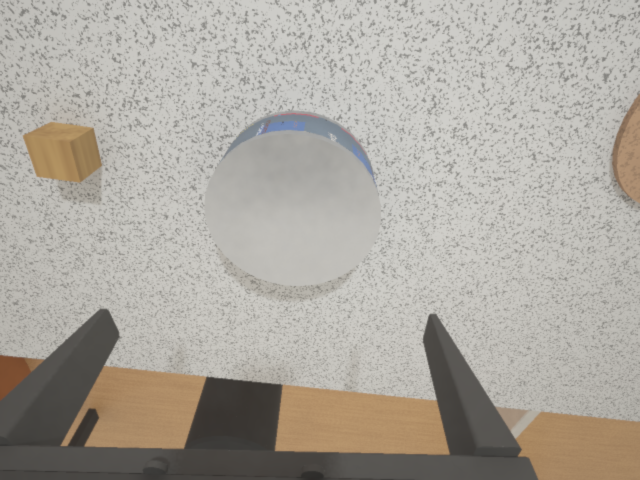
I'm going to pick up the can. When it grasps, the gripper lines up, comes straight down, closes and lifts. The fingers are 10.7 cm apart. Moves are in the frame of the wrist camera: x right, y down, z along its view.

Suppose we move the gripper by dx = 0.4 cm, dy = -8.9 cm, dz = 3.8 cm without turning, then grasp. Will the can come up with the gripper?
No.
